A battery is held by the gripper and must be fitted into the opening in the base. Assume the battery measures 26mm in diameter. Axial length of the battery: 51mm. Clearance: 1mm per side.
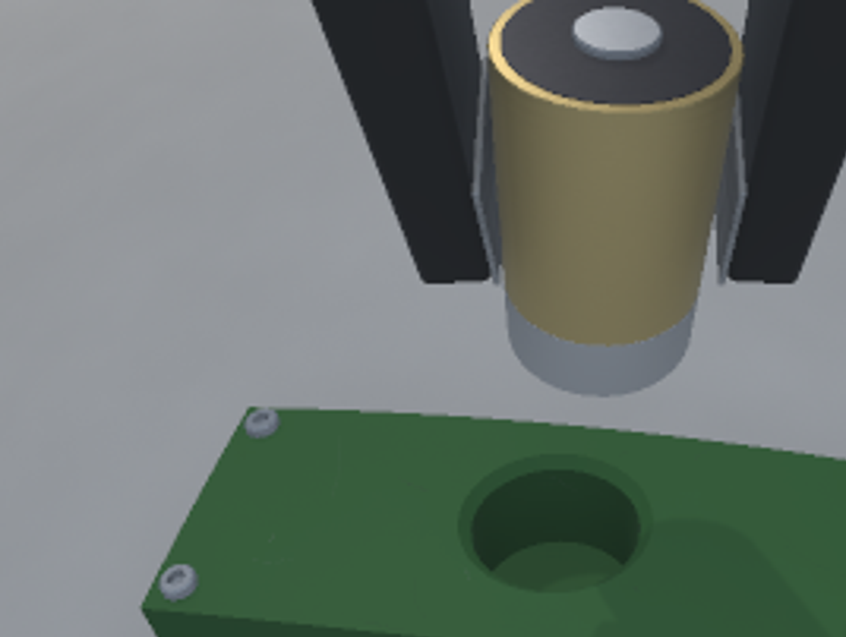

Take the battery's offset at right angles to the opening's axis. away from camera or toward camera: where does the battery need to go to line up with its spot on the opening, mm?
toward camera, 5.4 mm
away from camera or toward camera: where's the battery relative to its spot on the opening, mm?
away from camera, 5.4 mm
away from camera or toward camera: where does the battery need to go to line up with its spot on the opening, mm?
toward camera, 5.4 mm
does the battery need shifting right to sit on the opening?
no
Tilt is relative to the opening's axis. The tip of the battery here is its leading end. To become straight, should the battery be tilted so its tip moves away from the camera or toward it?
It should be tilted so its tip moves toward the camera.
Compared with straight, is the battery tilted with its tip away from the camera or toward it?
It's tilted with its tip away from the camera.
